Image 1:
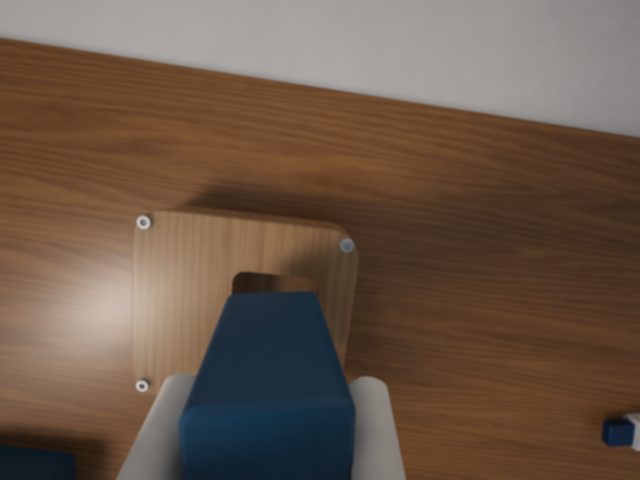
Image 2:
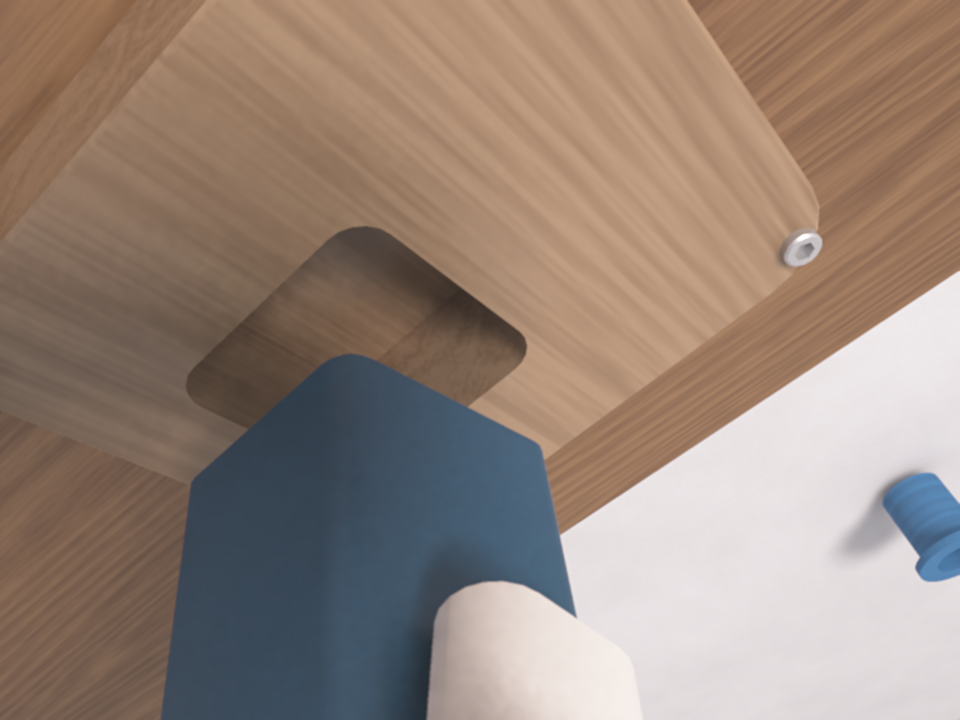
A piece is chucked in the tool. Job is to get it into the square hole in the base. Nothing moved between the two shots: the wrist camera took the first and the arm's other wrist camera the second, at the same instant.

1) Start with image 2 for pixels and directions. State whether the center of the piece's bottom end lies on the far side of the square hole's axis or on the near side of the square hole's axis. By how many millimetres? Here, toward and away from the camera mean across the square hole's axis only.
1 mm to the far side
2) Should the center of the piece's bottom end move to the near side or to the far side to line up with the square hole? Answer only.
Near side
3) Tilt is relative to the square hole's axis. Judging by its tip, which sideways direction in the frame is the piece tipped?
Right
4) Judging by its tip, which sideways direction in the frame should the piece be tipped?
Left
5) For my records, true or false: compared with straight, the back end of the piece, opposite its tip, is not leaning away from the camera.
False
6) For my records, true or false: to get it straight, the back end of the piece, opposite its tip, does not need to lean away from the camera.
True
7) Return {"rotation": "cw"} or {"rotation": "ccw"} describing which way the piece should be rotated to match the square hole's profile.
{"rotation": "cw"}
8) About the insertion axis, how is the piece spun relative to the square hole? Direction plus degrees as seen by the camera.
CCW 5.7°
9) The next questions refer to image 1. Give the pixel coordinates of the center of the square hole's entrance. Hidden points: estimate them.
(273, 315)
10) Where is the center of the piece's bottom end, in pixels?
(273, 332)
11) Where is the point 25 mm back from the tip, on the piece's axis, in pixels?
(272, 377)
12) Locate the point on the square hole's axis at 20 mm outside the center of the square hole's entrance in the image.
(264, 339)
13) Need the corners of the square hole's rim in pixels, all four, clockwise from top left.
(233, 269), (320, 279), (310, 359), (227, 350)
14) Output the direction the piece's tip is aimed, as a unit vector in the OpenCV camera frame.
[-0.13, -0.22, 0.97]
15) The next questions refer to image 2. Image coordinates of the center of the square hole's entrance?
(364, 368)
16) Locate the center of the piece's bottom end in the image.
(369, 463)
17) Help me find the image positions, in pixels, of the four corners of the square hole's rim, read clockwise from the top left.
(168, 391), (358, 210), (541, 348), (368, 485)
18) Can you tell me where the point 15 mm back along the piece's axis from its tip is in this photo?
(373, 579)
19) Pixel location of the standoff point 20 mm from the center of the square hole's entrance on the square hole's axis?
(389, 489)
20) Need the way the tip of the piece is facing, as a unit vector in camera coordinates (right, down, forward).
[-0.12, -0.74, 0.66]
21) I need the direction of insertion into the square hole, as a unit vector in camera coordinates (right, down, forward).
[-0.24, -0.67, 0.70]
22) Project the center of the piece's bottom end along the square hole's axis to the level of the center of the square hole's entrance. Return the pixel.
(352, 379)
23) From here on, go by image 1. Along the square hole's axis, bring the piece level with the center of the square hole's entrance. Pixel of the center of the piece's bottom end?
(278, 316)
